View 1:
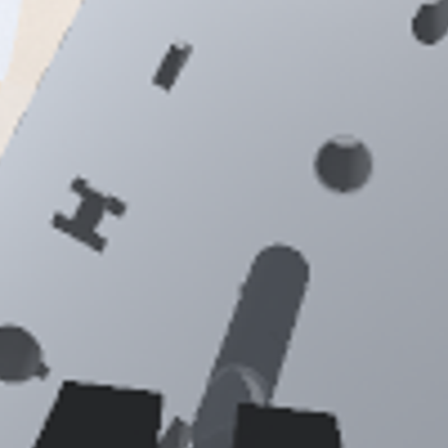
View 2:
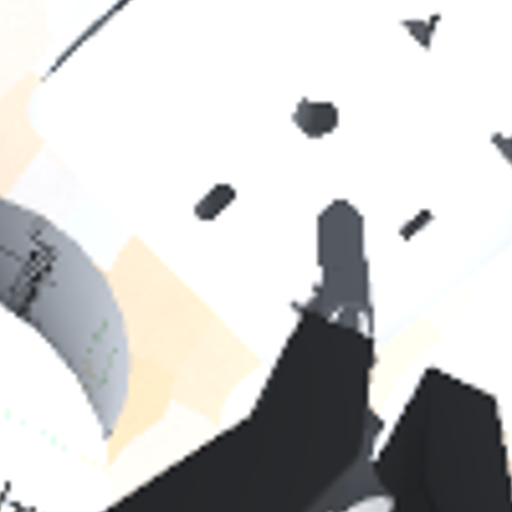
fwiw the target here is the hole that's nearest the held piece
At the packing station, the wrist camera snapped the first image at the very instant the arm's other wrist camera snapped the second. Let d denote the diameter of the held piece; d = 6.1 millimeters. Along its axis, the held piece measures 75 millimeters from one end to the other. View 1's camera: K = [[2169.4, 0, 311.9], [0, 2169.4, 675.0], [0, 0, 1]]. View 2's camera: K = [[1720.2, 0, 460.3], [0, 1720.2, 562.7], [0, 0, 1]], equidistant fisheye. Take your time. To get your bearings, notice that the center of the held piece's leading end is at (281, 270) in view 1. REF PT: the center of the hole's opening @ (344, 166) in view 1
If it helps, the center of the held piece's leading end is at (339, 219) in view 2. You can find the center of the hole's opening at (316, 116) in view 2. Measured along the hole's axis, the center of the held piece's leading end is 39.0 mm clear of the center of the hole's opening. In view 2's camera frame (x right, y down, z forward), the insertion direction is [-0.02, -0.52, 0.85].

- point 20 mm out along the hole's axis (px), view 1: (340, 220)
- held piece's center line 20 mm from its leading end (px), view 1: (256, 342)
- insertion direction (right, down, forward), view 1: [0.03, -0.51, 0.86]
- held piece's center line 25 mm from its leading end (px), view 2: (345, 296)
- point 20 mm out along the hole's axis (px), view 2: (308, 156)
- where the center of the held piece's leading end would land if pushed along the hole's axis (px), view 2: (349, 133)
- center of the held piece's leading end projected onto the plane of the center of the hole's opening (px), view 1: (295, 157)
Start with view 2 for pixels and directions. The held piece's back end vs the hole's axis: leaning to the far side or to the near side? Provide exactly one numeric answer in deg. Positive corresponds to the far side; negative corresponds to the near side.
+1
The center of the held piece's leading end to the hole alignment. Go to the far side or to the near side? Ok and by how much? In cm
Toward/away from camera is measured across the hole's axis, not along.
0.2 cm to the near side
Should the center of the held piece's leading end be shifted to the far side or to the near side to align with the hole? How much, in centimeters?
0.2 cm to the near side
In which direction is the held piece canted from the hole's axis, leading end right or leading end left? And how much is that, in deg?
4 deg left
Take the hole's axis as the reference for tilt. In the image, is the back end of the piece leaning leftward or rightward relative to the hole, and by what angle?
Rightward, 4°
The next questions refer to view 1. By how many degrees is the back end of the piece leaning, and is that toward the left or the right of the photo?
4°, toward the left.
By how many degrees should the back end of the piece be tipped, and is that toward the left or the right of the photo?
4°, toward the right.
